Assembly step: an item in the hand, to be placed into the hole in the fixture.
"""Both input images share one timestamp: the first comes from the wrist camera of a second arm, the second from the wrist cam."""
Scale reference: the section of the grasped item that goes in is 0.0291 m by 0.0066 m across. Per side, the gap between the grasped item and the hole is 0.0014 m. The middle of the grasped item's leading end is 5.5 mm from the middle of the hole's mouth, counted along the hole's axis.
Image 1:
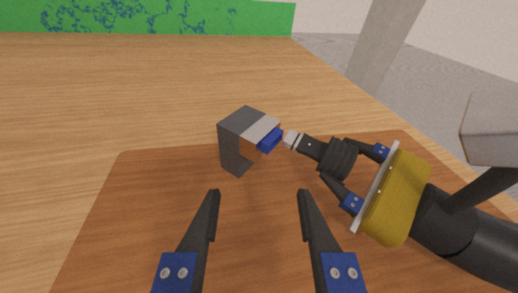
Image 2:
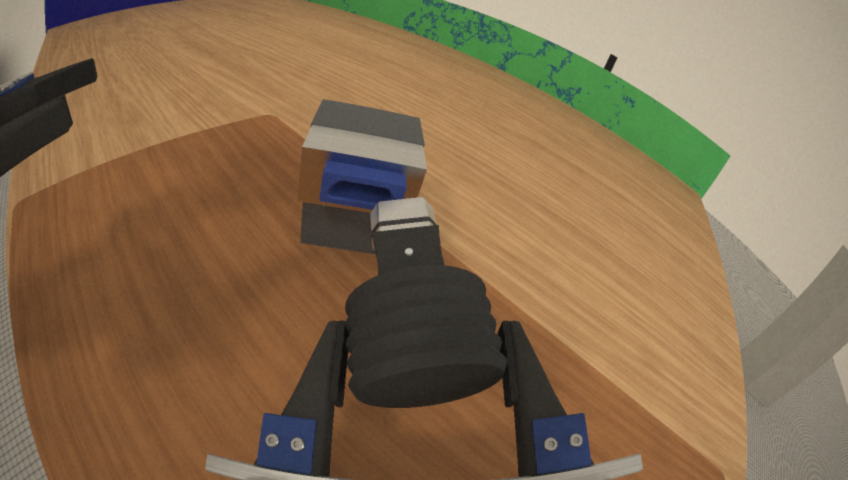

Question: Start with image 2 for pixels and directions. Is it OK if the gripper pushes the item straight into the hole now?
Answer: No. Tilt the item's rear end 4 deg left and 5 deg towards the camera, pivoting on its leading end. Roll it 17 deg clockwise, as seen from its rear end. Shift the item 18 mm left and 2 mm towards the camera. Then slide it straight in.
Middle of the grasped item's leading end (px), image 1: (286, 135)
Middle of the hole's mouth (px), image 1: (275, 142)
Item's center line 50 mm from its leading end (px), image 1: (321, 152)
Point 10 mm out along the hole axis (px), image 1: (282, 145)
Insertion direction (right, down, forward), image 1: [-0.82, -0.43, 0.38]
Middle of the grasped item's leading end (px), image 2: (401, 204)
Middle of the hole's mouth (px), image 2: (362, 193)
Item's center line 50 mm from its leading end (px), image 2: (415, 297)
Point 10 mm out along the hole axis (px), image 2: (360, 206)
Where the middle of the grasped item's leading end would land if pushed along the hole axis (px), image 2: (400, 197)
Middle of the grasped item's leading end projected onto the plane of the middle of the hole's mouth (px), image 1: (282, 134)
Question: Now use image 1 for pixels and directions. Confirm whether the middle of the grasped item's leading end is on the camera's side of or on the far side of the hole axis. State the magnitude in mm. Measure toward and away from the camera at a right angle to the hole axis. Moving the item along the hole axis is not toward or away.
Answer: Far side, 12 mm
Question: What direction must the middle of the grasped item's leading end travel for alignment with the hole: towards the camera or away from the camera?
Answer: Towards
